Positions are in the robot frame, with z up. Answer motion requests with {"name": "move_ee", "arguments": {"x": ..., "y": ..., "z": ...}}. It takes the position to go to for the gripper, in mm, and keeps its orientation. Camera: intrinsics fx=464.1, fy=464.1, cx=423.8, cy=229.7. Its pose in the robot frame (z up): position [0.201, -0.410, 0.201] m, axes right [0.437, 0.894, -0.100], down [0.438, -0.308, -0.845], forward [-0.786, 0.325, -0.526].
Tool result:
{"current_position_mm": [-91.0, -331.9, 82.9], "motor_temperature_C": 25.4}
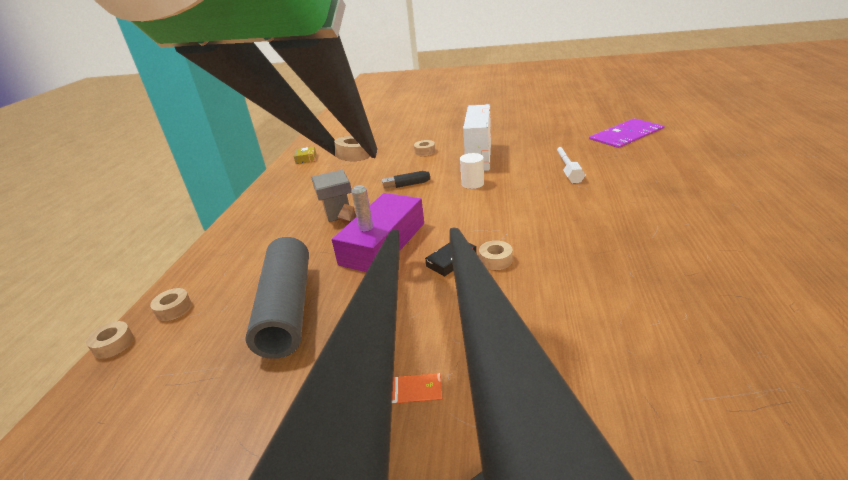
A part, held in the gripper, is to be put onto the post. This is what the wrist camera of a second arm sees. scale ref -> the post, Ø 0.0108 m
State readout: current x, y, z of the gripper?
[-91.0, -331.9, 82.9]
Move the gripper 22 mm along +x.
{"name": "move_ee", "arguments": {"x": -69.0, "y": -331.9, "z": 82.9}}
